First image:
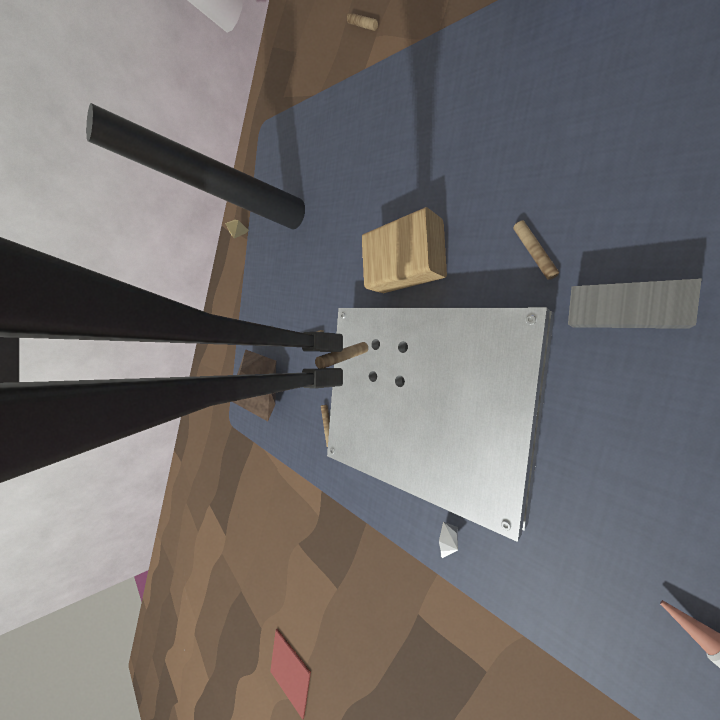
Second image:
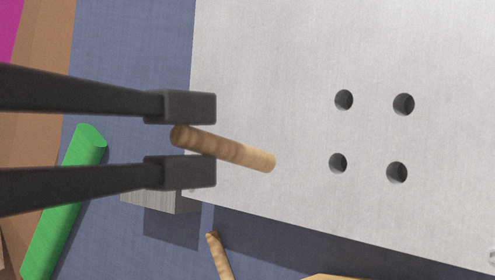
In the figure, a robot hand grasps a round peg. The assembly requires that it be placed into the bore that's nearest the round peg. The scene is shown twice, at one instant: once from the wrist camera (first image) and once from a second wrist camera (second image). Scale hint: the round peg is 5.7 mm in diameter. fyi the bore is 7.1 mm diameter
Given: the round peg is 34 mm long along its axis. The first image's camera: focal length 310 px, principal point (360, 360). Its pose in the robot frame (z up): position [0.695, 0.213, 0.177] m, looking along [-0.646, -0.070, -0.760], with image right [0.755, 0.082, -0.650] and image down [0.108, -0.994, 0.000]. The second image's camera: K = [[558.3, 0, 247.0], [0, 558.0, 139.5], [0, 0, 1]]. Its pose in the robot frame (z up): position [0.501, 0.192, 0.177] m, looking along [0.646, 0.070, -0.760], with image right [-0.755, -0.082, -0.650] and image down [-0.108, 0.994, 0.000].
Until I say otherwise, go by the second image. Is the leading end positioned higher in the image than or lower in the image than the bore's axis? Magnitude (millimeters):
Higher, 1.2 mm

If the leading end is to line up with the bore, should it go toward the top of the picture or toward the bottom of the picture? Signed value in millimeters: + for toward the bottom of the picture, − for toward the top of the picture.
+1.2

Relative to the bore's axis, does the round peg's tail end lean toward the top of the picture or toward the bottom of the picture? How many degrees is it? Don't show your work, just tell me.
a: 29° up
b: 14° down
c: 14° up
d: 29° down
c

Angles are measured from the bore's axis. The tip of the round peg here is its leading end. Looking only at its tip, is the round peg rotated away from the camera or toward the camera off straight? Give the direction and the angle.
Toward the camera, 2°

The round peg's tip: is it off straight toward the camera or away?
Toward, by 2°.
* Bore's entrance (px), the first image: (402, 347)
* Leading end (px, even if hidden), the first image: (364, 347)
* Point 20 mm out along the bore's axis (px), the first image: (382, 345)
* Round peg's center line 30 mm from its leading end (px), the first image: (324, 361)
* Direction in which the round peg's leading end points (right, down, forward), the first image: [0.59, -0.23, 0.78]
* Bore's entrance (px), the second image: (337, 163)
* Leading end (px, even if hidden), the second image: (269, 163)
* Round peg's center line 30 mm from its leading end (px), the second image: (187, 137)
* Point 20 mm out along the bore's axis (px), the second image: (302, 165)
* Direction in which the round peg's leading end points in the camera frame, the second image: [0.68, 0.23, 0.70]
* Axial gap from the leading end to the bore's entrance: 35.6 mm
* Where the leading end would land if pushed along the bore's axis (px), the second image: (337, 160)
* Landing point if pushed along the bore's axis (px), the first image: (402, 349)

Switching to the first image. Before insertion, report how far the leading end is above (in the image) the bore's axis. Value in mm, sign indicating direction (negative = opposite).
-1.2
